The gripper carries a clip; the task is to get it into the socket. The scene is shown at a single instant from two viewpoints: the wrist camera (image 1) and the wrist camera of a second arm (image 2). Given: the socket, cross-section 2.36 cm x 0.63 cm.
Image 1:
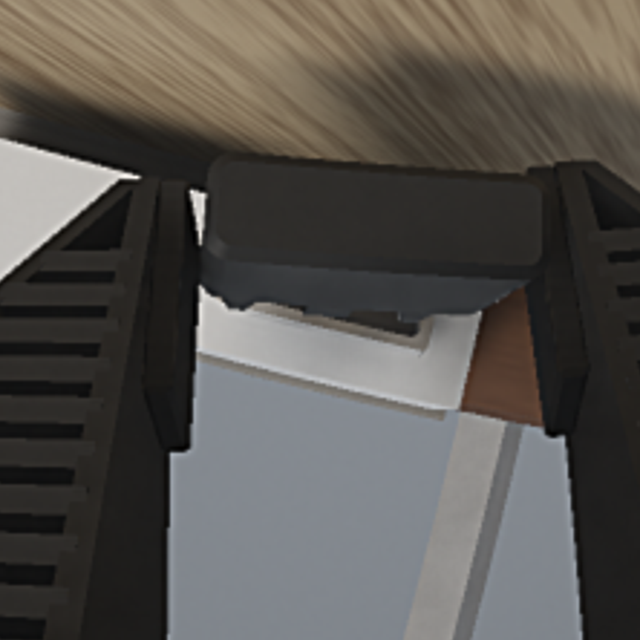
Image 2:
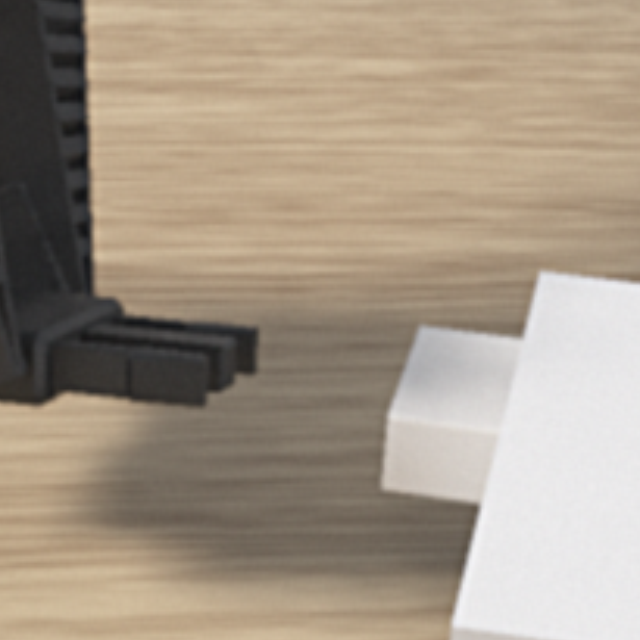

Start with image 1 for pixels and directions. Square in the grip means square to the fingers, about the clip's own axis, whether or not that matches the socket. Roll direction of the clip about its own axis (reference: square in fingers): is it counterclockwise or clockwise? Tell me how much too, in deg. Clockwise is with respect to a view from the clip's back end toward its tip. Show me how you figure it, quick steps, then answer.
Across its tip, its midline runs from [227, 283] to [420, 297]
Square in the fingers, that would run from [227, 292] to [420, 289]
So it's rolled about 5° clockwise
So: Clockwise, 5°
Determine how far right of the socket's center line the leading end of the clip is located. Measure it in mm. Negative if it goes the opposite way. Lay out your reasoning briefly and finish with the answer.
Tip at [324, 291], socket at [329, 291]
Gap along the axis ≈ 19.4 mm
Pushed straight in, it lands at [328, 306]
Its miss has a component of 1.6 px left
Scale that way ≈ 8.29 px/mm
Offset = 1.6 / 8.29 = 0.2 mm
So: -0.2
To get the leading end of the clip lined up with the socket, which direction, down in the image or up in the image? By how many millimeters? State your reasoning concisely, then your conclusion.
Tip at [324, 291], socket at [329, 291]
Gap along the axis ≈ 19.4 mm
Pushed straight in, it lands at [328, 306]
Its miss has a component of 15.0 px down in the image
Scale that way ≈ 8.14 px/mm
Offset = 15.0 / 8.14 = 1.8 mm
So: Up, 1.8 mm
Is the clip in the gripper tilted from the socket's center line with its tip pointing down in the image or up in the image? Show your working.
Tip at [324, 291]
30 mm back along its center line: [364, 239]
If it were straight, that would be at [316, 257]
The difference has a component of 17.9 px up in the image
At about 11.9 px/mm, that's 17.9 / 11.9 = 1.5 mm
Its back end leans asin(1.5 / 30) = 3° that way, so its tip points down in the image
So: Down
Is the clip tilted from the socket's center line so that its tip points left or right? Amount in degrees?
Left, 8°
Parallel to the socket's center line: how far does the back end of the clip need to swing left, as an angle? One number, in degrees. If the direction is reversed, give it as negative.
8
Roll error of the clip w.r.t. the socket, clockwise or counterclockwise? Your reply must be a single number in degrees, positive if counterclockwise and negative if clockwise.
11
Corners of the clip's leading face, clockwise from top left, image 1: [229, 258], [421, 272], [419, 323], [225, 309]
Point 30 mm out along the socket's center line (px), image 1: [324, 262]
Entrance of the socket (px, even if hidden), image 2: [401, 405]
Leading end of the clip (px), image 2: [230, 366]
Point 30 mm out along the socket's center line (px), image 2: [137, 369]
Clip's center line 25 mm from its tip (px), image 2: [21, 344]
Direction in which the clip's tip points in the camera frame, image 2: [0.96, 0.13, -0.26]
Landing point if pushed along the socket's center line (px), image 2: [403, 389]
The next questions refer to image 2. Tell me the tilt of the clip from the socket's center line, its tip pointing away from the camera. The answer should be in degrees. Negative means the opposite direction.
-8
